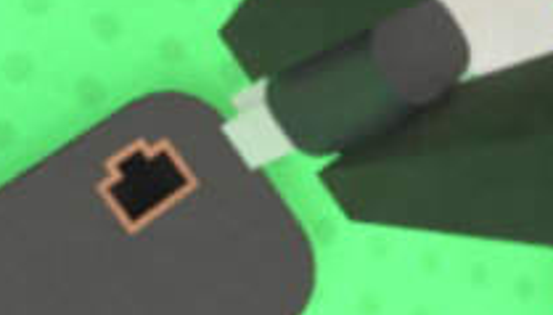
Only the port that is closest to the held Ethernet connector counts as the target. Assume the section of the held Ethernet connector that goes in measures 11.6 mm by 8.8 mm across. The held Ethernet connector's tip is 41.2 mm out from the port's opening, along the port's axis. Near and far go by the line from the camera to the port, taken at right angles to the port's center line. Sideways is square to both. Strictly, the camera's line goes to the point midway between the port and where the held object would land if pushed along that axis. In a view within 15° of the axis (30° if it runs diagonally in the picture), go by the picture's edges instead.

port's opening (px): [148, 185]
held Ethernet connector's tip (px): [268, 124]
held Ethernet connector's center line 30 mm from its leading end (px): [385, 67]
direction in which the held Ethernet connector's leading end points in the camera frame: [-0.57, 0.16, 0.81]
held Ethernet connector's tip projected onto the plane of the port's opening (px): [157, 178]
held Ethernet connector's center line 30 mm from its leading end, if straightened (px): [385, 67]
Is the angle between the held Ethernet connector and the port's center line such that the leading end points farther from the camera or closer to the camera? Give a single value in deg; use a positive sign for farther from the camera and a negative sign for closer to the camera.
0
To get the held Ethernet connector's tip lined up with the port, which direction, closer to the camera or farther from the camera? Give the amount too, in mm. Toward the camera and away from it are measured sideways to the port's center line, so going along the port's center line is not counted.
closer, 1.9 mm
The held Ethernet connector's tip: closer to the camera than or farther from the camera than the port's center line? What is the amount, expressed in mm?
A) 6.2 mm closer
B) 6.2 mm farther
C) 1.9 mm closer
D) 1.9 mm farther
D
